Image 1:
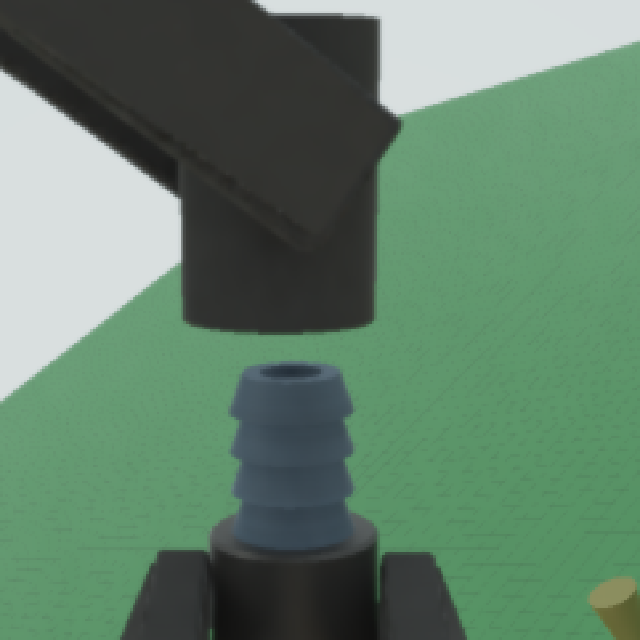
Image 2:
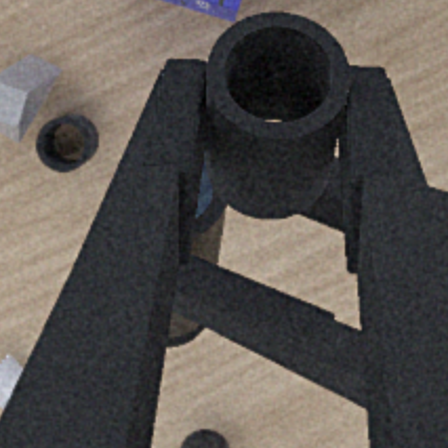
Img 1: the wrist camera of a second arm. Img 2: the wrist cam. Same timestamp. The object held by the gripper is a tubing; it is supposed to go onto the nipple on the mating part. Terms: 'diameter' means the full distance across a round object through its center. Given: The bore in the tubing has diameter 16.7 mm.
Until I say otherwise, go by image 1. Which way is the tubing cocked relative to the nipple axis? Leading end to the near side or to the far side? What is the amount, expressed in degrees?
near side, 3°
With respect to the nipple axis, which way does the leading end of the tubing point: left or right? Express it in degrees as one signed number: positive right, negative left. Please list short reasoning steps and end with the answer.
Leading end at (278, 320)
30 mm back along its center line: (279, 45)
If it were straight, that would be at (273, 45)
The difference has a component of 5.8 px right
At about 9.19 px/mm, that's 5.8 / 9.19 = 0.6 mm
Its tail end leans asin(0.6 / 30) = 1° that way, so its leading end points left
Final answer: -1
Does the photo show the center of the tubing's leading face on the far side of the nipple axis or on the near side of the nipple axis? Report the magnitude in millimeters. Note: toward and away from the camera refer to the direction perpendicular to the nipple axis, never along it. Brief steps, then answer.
Image 1: leading end at (278, 320), nipple at (290, 371)
Image 2: leading end at (267, 161), nipple at (175, 144)
Let g be the gap along the axis, d the offset away from image 1's camera, and s the offset to the right in image 1
s ≈ -1.4 mm
In image 1 it looks 5.9 mm out along the axis: 0.98 g + 0.22 d = 5.9
In image 2 it looks 16.6 mm across the axis (right is positive): -0.95 d + 0.31 s = 16.6
Solving: g = 10.0 mm, d = -17.9 mm
Final answer: near side, 17.9 mm
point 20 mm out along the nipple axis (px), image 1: (288, 213)
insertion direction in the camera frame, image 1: [0.02, 0.95, 0.32]
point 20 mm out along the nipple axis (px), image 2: (177, 98)
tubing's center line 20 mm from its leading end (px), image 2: (273, 110)
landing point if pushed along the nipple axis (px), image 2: (263, 182)
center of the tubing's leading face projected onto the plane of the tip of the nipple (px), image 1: (280, 405)
